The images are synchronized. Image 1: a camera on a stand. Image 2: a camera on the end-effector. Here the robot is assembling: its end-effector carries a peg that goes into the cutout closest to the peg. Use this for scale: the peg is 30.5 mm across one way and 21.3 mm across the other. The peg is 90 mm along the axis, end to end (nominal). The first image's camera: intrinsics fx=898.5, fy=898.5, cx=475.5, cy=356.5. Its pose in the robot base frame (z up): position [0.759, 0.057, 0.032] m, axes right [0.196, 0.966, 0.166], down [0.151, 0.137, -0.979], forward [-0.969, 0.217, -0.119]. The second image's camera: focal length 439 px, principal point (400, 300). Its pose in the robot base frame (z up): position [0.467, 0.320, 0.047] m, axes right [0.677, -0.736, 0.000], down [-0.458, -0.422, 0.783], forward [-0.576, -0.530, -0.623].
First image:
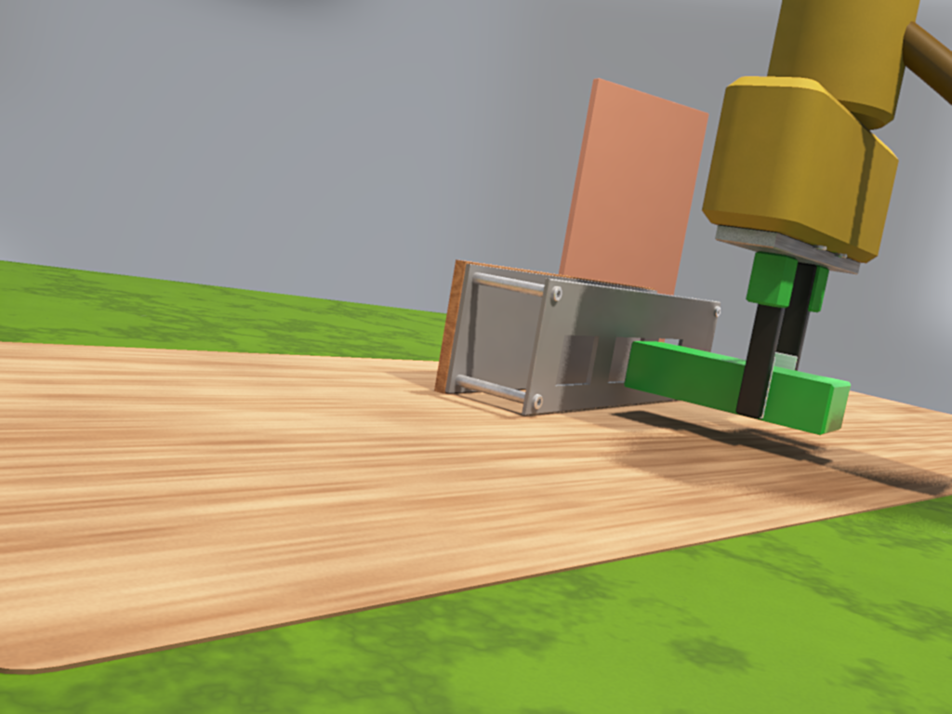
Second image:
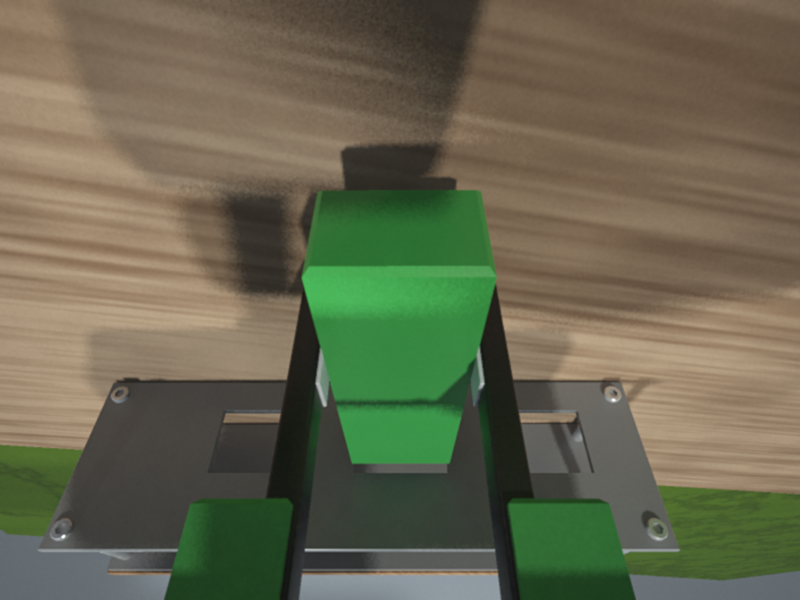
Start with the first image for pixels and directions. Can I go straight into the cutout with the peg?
Yes. It's lined up and straight, so slide it straight in.
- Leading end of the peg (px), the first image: (640, 363)
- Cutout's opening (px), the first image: (626, 360)
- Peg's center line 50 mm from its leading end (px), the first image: (743, 386)
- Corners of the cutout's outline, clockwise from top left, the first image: (616, 336), (644, 338), (636, 381), (607, 383)
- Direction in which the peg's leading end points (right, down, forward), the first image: [-0.80, -0.20, 0.56]
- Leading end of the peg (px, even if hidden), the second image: (400, 432)
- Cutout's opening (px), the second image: (400, 440)
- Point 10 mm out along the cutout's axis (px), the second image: (400, 429)
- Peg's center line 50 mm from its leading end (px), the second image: (400, 351)
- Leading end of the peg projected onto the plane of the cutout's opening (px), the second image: (400, 440)
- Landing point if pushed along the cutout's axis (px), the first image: (626, 360)
